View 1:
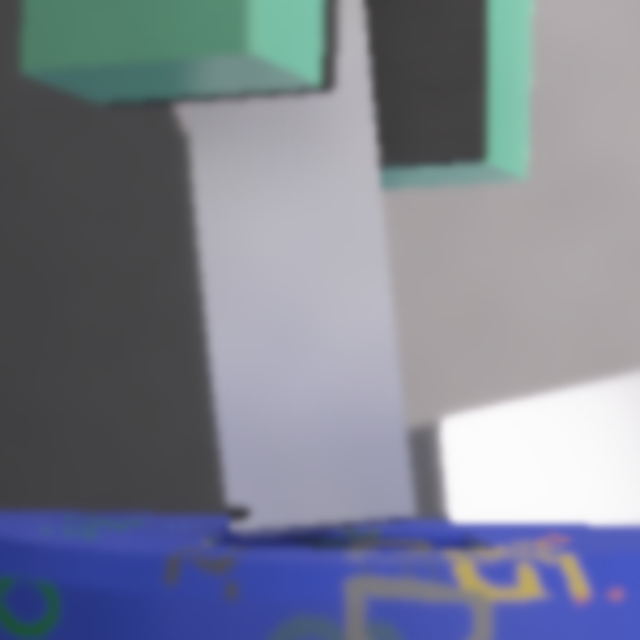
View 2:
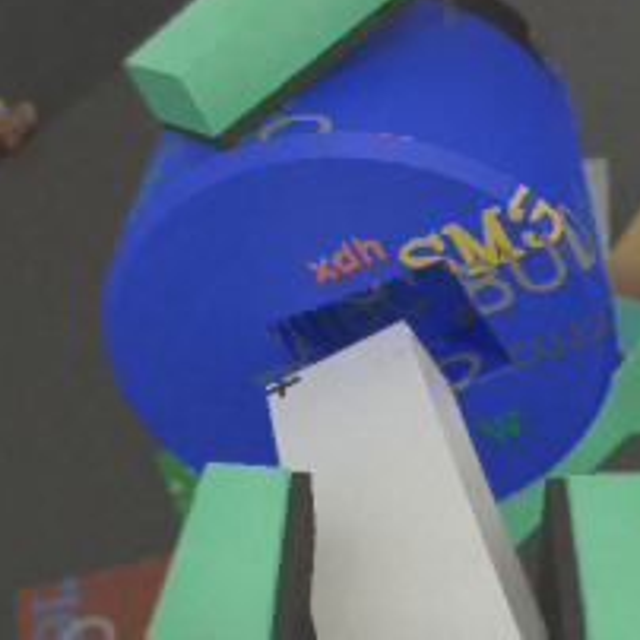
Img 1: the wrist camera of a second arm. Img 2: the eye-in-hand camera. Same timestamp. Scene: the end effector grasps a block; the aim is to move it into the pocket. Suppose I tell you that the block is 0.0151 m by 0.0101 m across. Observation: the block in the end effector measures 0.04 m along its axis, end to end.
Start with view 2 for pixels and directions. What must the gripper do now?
Swing the block's tail end 13° to the left, pivoting on its tip. Move the block 2.9 mm to the right and 2.9 mm toward the viewer. Then slide it straight in.

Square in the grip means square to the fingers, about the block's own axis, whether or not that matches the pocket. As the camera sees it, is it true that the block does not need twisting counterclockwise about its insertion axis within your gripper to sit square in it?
Yes
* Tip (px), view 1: (326, 502)
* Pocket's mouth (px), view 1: (343, 539)
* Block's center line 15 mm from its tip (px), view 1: (299, 257)
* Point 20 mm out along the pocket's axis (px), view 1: (345, 200)
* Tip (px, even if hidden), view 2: (358, 382)
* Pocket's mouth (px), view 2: (389, 350)
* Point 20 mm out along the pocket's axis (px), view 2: (383, 497)
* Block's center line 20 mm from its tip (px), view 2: (401, 532)
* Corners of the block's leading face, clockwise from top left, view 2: (274, 384), (399, 323), (439, 379), (318, 438)
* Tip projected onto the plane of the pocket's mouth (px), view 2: (359, 369)
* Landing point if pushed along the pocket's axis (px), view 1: (326, 535)
